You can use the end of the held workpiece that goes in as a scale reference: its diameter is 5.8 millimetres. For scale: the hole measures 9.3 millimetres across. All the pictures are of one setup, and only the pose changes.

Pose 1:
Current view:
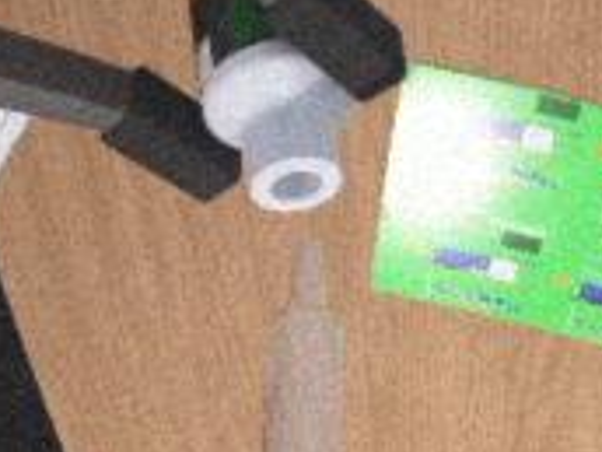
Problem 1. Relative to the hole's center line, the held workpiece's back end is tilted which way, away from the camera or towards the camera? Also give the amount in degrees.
away, 3°
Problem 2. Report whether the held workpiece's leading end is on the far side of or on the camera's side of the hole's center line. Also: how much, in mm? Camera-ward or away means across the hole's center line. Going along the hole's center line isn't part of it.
camera's side, 7.1 mm

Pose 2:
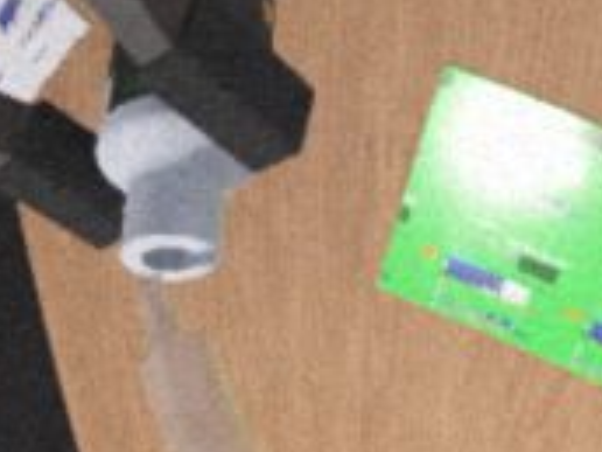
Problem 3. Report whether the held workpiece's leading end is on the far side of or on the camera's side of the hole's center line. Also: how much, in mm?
far side, 2.0 mm

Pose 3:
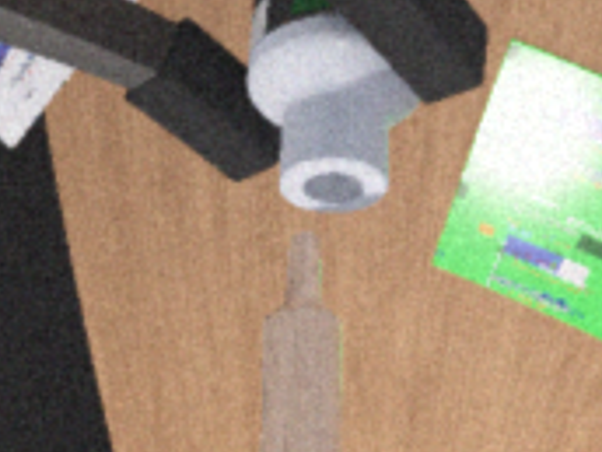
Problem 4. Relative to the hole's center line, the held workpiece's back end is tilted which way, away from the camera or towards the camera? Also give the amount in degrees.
away, 2°
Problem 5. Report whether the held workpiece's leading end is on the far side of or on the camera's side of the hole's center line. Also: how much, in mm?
far side, 8.2 mm

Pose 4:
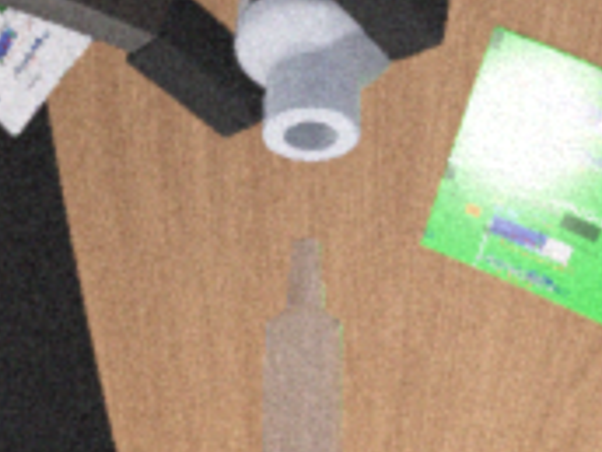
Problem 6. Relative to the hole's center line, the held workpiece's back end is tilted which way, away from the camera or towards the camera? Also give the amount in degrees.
0°
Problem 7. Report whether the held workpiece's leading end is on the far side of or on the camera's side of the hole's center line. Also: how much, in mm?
0.0 mm

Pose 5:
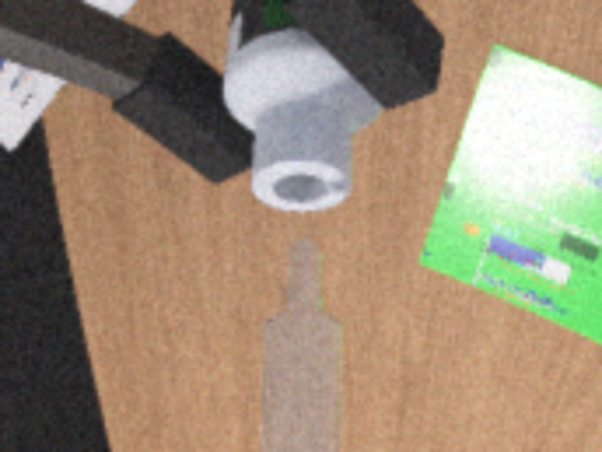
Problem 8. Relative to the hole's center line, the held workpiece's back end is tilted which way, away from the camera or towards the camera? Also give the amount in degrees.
0°

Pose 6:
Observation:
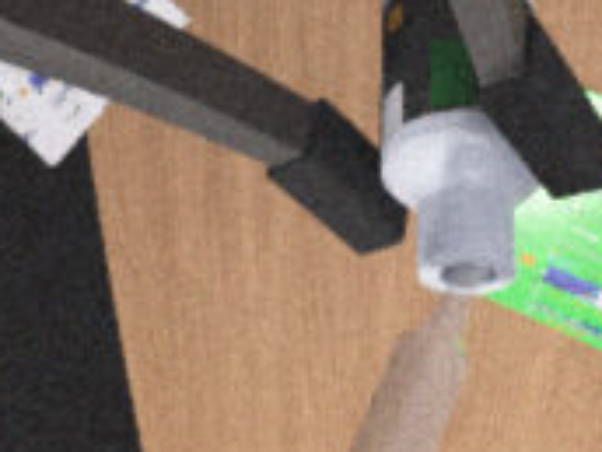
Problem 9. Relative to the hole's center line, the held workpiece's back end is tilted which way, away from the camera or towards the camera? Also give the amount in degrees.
towards, 5°
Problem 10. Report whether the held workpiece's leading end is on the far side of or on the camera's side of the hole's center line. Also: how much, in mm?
camera's side, 1.8 mm

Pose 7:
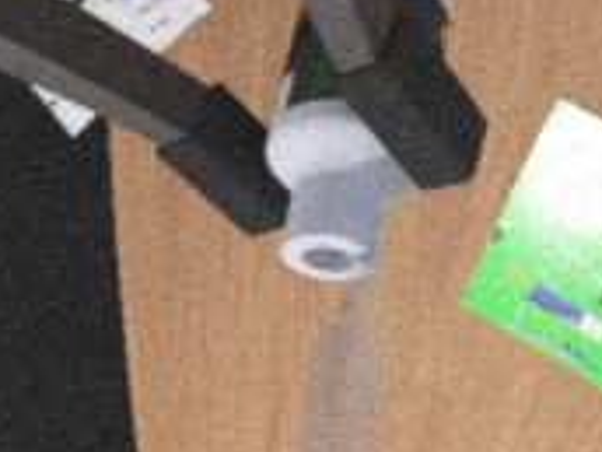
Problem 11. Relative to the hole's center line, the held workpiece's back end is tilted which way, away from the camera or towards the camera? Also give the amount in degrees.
towards, 3°
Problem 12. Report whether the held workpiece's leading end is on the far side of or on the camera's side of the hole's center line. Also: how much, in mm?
camera's side, 2.7 mm

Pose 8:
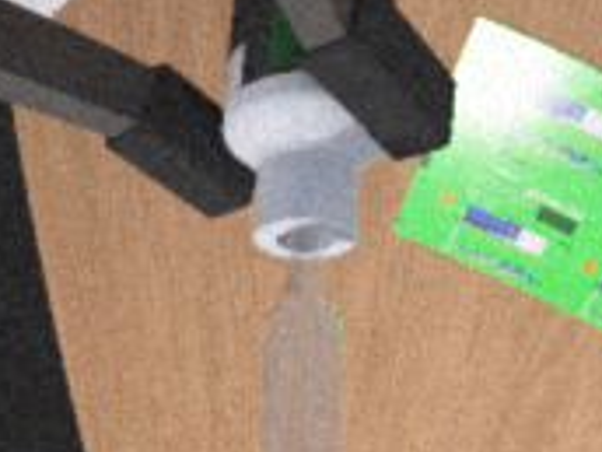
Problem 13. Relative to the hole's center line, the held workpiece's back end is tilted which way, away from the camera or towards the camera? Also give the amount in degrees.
0°
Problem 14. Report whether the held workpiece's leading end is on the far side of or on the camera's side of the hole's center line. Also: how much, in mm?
camera's side, 4.6 mm
